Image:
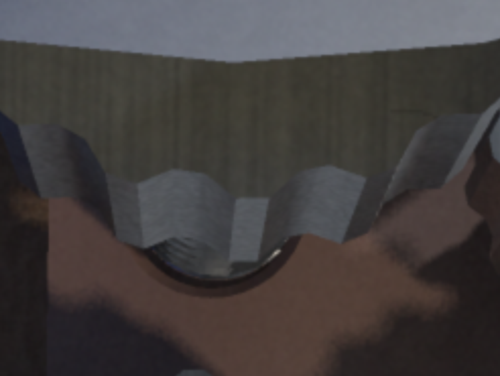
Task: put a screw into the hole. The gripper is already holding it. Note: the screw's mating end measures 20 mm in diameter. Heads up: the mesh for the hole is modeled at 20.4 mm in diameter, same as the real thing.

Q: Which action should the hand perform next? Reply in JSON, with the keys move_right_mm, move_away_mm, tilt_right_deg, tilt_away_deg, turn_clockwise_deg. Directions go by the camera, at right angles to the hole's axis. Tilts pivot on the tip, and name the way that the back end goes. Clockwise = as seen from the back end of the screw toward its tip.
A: {"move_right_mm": -0.5, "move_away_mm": 2.0, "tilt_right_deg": -2, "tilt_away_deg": 1, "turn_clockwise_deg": 0}
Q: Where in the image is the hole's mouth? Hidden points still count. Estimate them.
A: [211, 201]
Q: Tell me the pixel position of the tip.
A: [215, 199]
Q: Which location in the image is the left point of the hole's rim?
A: [128, 203]
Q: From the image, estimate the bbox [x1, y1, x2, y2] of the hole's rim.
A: [128, 118, 294, 284]
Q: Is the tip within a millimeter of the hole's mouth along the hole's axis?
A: no
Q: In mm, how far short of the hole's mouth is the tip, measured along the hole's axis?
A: 6.8 mm
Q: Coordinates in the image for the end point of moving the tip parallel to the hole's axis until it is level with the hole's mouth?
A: [216, 217]
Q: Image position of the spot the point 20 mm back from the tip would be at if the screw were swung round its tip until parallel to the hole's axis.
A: [214, 135]
